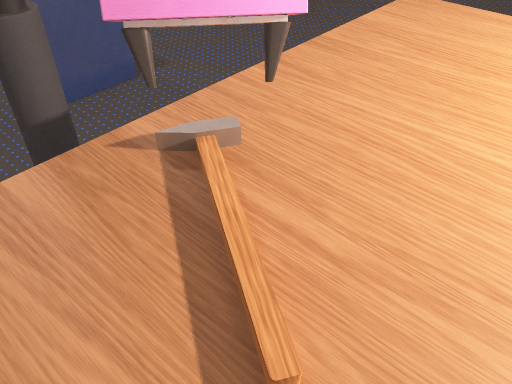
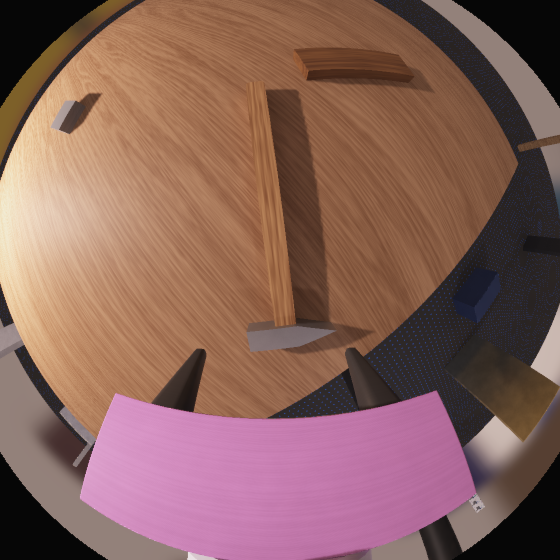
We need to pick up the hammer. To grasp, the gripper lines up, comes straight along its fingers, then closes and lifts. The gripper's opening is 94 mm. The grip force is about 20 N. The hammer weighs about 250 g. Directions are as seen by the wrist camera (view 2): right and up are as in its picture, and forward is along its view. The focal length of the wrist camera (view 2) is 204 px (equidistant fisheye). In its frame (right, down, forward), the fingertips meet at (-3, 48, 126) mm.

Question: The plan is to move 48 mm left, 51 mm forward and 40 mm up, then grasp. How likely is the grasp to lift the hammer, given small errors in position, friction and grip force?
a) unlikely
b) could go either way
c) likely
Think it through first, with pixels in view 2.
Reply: Open fingertips: (176, 289) and (275, 289)
Their height above the table: 10 mm
Way in: a finger hits the hammer at (277, 298).
Answer: a
